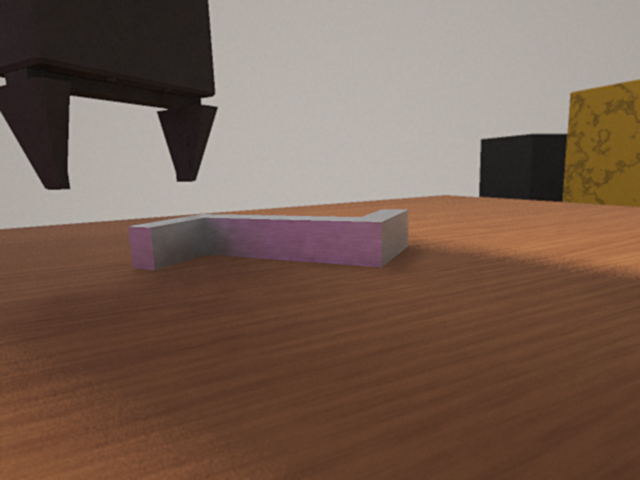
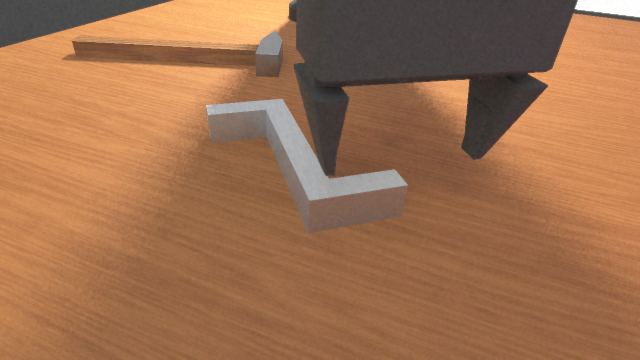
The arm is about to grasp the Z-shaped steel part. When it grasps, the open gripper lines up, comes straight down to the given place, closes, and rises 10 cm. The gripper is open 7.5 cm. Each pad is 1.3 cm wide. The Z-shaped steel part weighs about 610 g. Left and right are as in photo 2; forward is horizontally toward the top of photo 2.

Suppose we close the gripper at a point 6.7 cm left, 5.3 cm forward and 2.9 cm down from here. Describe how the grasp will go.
It's held firmly, and lifts cleanly.
